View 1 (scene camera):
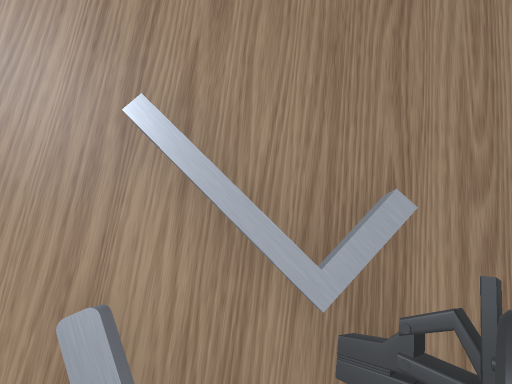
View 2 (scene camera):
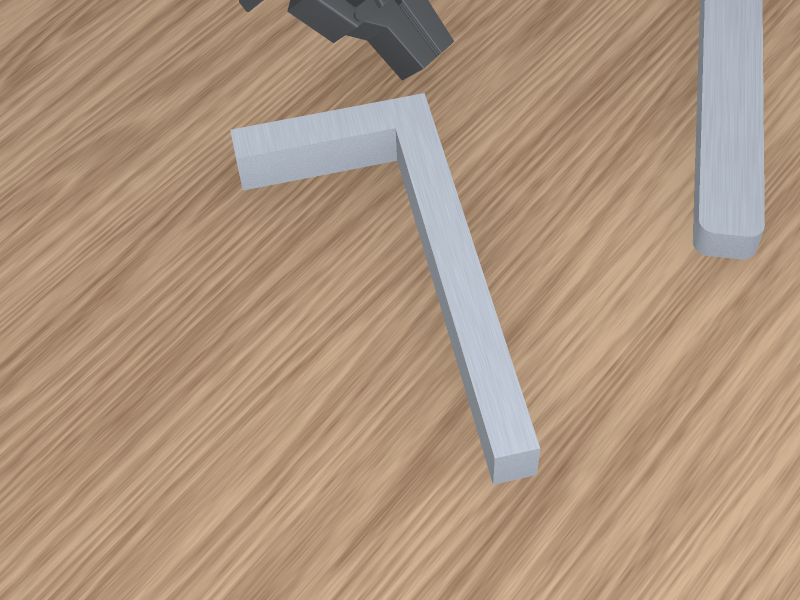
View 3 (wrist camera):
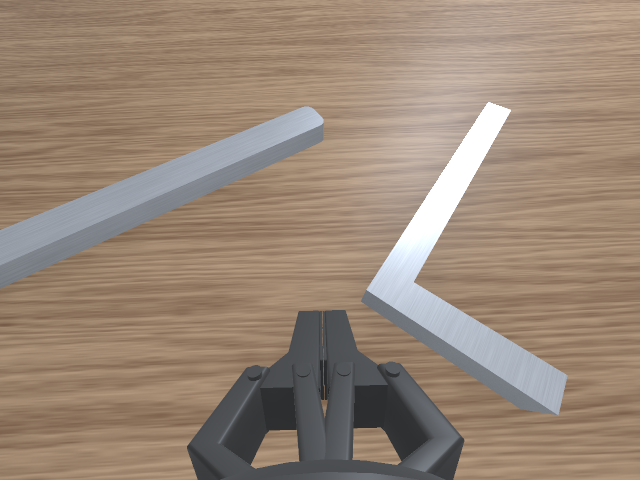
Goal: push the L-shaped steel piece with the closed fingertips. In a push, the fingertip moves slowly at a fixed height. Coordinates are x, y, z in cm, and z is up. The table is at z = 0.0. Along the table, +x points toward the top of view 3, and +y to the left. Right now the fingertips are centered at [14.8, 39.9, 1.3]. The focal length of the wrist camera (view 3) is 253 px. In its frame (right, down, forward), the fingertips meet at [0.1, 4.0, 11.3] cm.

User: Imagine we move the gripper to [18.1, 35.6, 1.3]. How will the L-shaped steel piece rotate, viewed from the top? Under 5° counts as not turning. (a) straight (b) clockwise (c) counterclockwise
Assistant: a

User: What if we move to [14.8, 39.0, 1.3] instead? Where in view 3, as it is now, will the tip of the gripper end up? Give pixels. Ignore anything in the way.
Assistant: [342, 328]

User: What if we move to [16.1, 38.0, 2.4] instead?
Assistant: [365, 291]
